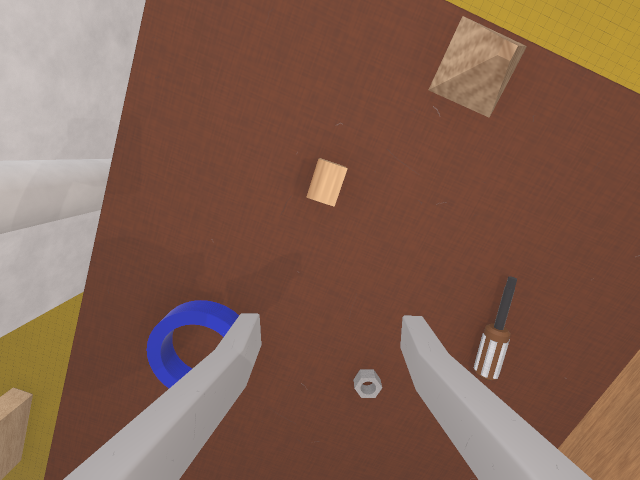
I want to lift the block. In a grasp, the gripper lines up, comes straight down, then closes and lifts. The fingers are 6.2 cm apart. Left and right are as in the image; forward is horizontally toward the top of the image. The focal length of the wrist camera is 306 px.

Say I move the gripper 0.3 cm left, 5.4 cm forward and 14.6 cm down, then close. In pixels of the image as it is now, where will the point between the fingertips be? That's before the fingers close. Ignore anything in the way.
(328, 180)

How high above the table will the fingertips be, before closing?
2.3 cm

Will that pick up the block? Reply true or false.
true

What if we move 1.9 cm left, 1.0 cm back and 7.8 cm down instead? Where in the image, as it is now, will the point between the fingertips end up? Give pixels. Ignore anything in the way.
(302, 281)

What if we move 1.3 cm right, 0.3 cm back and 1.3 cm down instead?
(357, 323)
